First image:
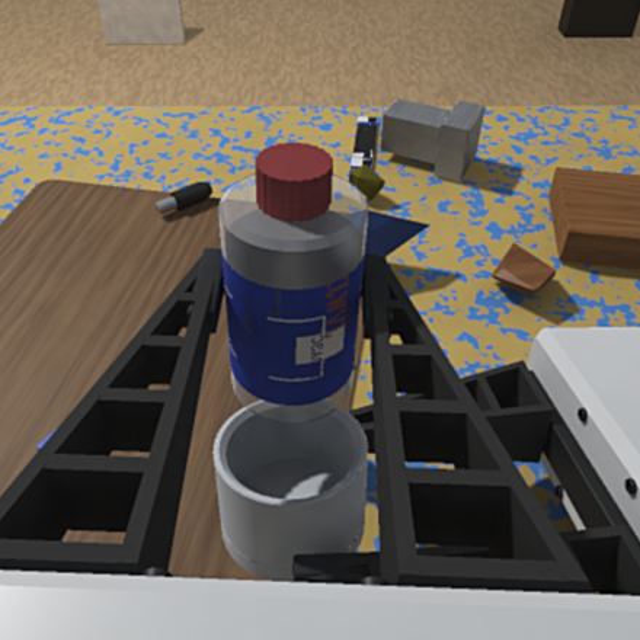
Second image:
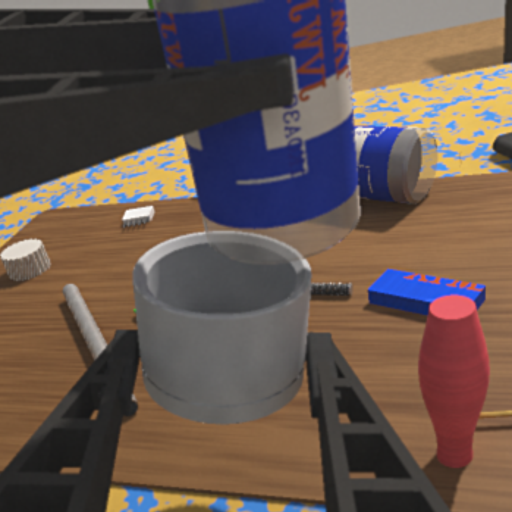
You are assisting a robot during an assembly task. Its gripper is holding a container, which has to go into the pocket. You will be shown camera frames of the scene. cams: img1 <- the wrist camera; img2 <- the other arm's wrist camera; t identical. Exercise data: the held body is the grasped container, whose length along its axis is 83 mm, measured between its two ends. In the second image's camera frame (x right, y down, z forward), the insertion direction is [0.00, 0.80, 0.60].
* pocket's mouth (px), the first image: (290, 443)
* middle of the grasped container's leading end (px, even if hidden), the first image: (292, 379)
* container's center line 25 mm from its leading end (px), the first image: (292, 324)
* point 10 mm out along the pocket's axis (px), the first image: (289, 419)
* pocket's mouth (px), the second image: (222, 269)
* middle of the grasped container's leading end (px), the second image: (283, 228)
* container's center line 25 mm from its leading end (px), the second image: (268, 134)
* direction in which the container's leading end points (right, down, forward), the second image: [0.18, 0.78, 0.60]
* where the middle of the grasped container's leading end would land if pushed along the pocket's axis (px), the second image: (280, 273)
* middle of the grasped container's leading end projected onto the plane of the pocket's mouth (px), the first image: (293, 409)

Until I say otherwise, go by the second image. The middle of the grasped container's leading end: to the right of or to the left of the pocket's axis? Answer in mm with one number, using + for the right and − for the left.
+16.2

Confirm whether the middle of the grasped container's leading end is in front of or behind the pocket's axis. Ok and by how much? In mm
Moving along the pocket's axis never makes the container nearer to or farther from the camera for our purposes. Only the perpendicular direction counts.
in front, 1.7 mm

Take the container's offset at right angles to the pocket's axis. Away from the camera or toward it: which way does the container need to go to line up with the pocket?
away

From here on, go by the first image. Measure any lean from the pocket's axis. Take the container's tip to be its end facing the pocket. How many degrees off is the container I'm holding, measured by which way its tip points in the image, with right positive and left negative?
-2°

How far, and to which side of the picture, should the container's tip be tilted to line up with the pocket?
2° to the right

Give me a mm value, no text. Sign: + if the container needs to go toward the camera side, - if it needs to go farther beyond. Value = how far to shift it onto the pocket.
16.2

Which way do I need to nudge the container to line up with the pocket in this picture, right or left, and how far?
Left, 1.3 mm

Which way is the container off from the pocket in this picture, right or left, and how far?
Right, 1.3 mm
